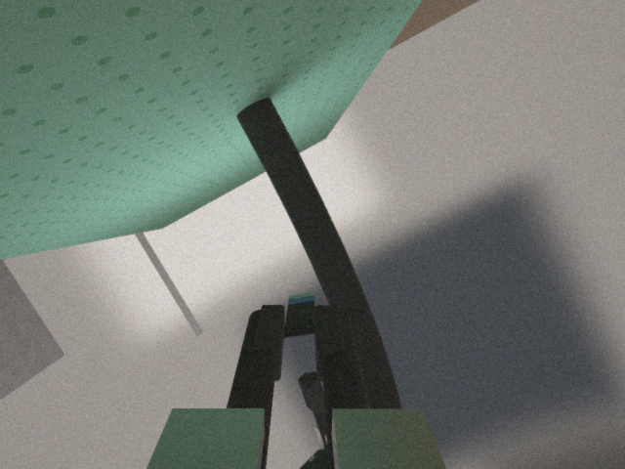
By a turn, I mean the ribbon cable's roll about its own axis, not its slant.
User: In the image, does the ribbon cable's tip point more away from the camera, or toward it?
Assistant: away
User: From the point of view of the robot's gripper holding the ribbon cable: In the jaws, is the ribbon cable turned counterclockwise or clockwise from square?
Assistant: counterclockwise
